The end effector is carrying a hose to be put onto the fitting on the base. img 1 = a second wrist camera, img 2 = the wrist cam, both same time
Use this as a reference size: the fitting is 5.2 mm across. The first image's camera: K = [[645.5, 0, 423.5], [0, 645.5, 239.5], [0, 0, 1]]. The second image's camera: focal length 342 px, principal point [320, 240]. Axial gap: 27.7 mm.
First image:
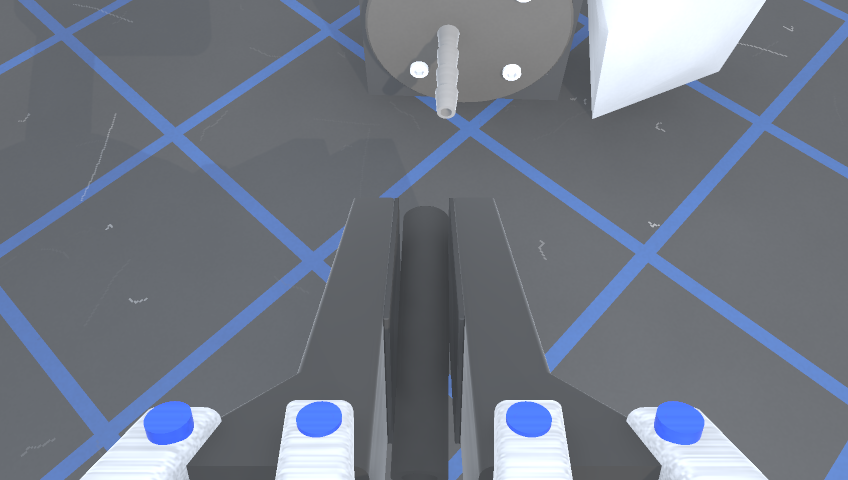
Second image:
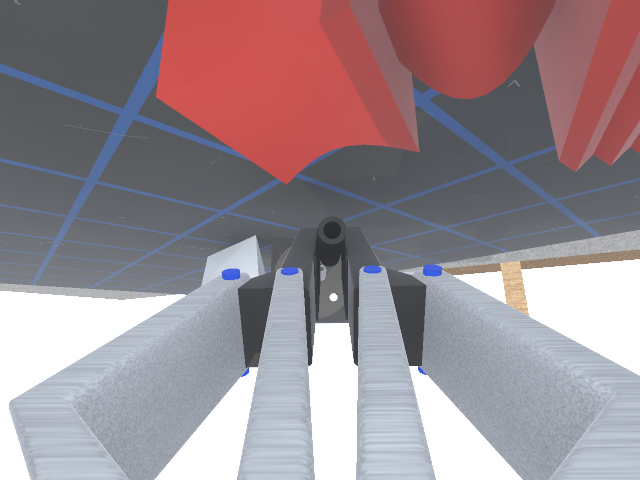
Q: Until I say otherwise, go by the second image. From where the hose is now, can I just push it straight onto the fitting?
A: No. Tilt the hose's tail end 3 degrees toward the top of the picture, pivoting on its leading end. Shift the hose 3.3 mm left. Then slide it straight on.
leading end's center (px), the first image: [426, 218]
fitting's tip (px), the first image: [446, 112]
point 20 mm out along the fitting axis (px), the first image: [443, 186]
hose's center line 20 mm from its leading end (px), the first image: [423, 308]
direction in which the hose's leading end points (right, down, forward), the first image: [0.02, -0.83, 0.55]
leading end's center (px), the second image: [329, 257]
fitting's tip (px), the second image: [321, 268]
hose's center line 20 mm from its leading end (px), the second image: [330, 248]
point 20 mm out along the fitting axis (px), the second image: [322, 261]
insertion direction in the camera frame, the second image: [-0.01, 0.26, 0.96]
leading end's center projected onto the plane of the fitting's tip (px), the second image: [327, 268]
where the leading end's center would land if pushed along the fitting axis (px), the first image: [430, 112]

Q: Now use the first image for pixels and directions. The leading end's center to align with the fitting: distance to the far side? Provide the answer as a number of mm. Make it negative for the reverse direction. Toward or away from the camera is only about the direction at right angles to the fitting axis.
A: -0.2

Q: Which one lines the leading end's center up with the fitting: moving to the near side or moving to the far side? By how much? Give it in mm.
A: 0.2 mm to the near side
